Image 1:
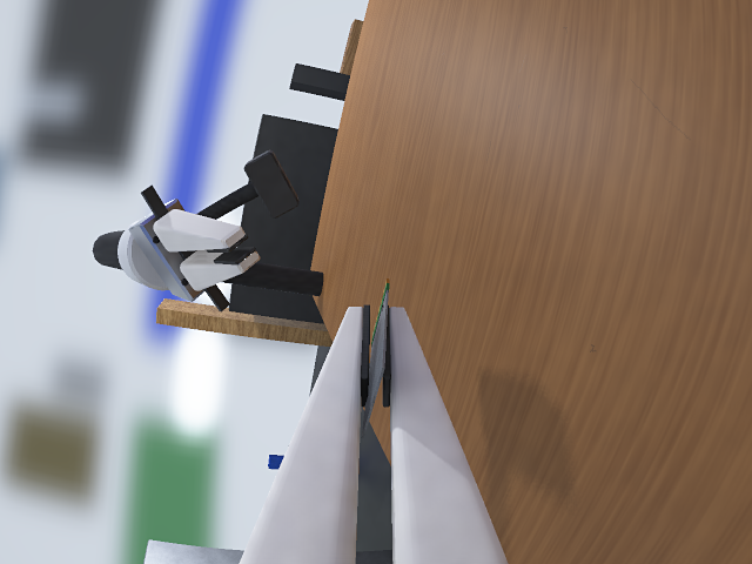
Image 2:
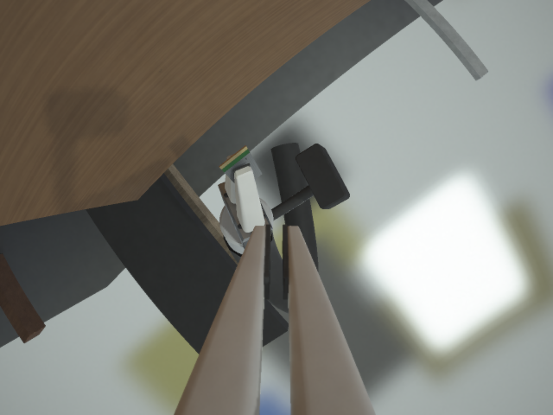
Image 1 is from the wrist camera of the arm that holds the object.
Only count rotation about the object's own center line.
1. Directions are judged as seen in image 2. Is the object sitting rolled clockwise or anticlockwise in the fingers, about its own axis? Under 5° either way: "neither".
Anticlockwise
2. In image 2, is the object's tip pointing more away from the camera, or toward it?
Toward
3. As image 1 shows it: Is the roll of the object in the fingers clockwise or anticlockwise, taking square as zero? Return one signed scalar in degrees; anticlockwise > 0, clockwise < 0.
-12.8
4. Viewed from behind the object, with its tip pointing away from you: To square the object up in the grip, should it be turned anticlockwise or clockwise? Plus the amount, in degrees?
12.8° anticlockwise
